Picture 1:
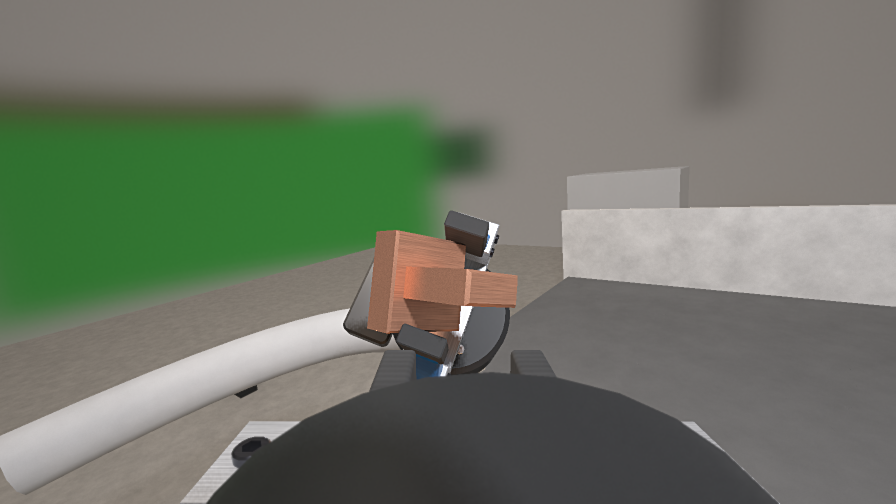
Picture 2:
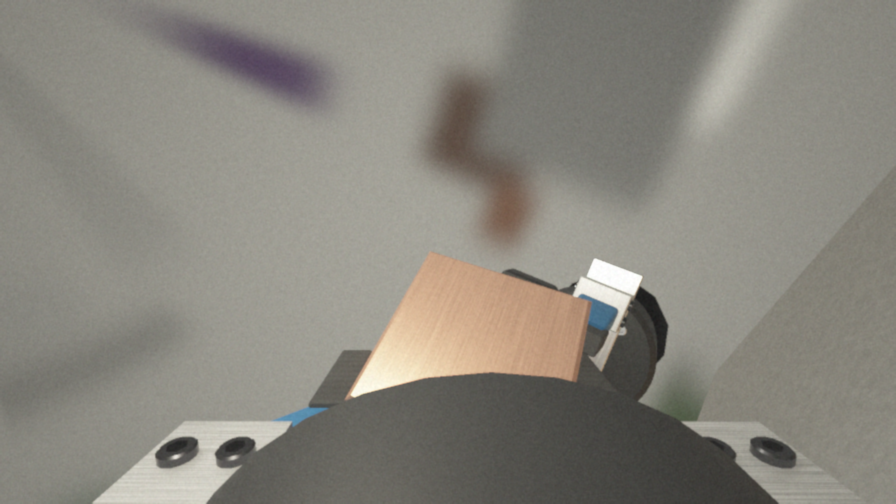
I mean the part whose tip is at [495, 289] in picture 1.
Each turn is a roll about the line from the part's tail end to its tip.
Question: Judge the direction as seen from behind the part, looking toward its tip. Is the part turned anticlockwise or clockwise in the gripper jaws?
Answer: clockwise
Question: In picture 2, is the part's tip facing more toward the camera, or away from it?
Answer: away
